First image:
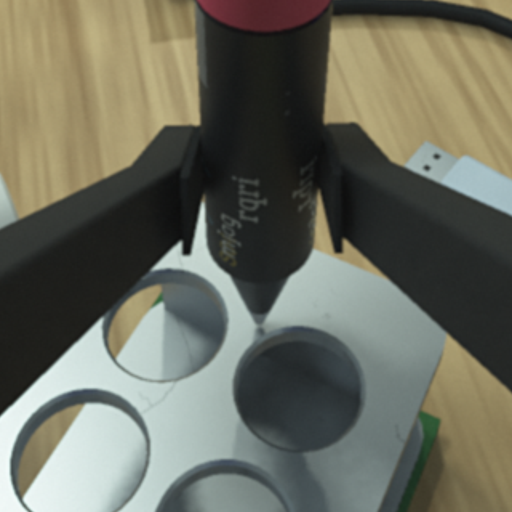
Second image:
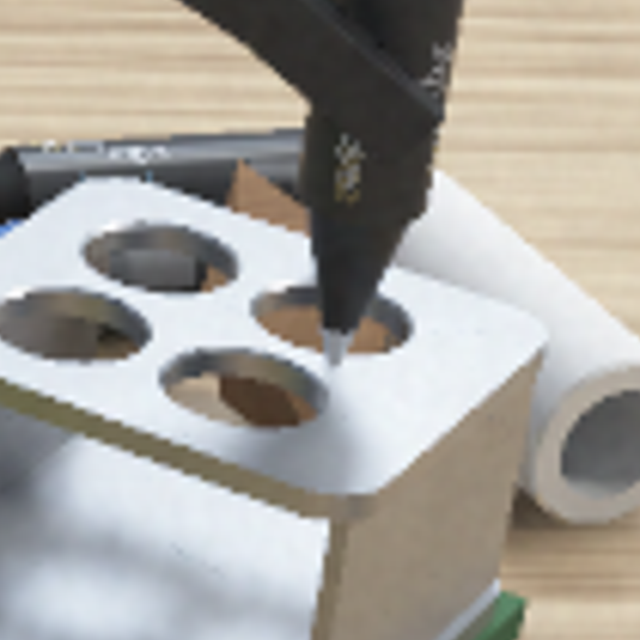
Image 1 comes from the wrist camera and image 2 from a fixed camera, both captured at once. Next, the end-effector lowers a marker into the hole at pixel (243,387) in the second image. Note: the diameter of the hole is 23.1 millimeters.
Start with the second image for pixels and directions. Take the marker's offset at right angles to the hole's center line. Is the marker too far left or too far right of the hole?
right

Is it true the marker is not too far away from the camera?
No

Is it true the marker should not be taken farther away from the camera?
Yes
